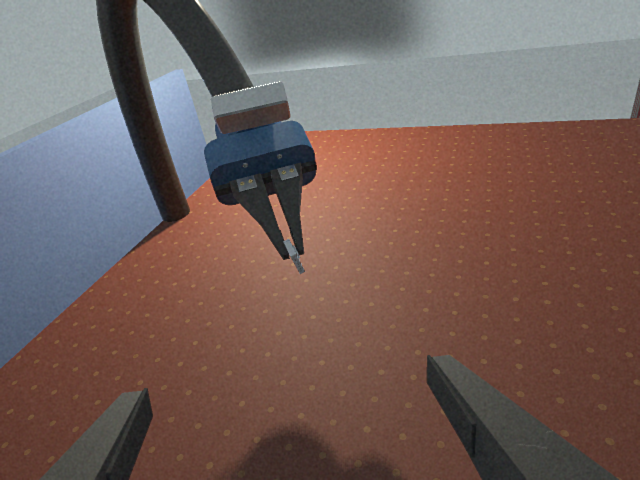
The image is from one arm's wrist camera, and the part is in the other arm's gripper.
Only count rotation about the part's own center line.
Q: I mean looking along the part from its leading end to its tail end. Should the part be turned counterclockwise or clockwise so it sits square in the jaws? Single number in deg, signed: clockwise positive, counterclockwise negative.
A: 12
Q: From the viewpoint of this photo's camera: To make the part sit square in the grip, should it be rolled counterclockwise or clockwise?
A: Clockwise
